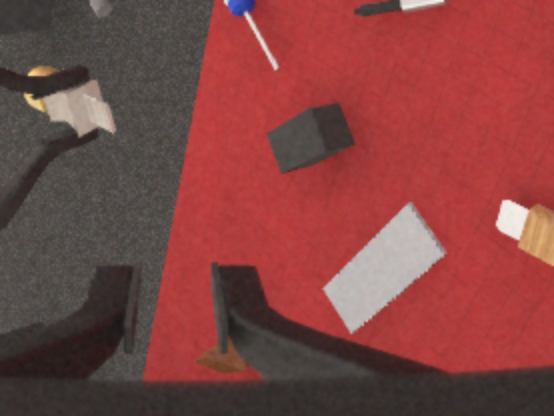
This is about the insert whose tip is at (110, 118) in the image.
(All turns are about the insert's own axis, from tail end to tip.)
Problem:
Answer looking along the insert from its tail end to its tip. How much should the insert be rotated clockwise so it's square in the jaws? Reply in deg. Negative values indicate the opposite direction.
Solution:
-7

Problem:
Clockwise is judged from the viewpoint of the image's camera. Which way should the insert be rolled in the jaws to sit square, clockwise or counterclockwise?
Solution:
clockwise
